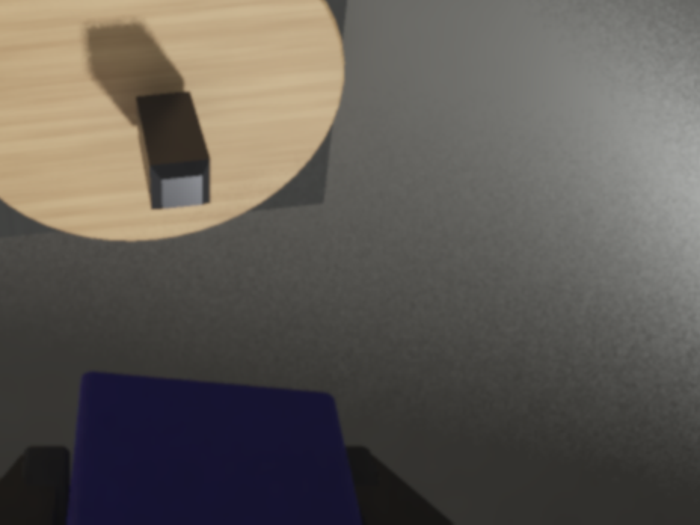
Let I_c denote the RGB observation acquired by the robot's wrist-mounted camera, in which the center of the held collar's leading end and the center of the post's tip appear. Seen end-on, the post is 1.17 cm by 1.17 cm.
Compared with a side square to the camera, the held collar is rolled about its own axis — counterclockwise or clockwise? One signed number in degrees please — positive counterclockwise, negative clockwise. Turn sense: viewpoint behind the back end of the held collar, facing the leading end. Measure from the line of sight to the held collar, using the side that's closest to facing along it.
-6
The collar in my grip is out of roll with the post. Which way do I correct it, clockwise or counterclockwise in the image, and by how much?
Counterclockwise, by 4°.
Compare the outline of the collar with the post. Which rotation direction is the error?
Clockwise
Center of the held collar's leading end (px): (197, 448)
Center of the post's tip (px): (182, 192)
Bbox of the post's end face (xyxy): [161, 175, 202, 209]
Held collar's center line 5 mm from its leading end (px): (199, 492)
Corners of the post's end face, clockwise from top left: (161, 180), (202, 175), (202, 205), (162, 209)
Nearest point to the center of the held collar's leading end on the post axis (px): (242, 445)
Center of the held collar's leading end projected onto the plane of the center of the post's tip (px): (150, 194)
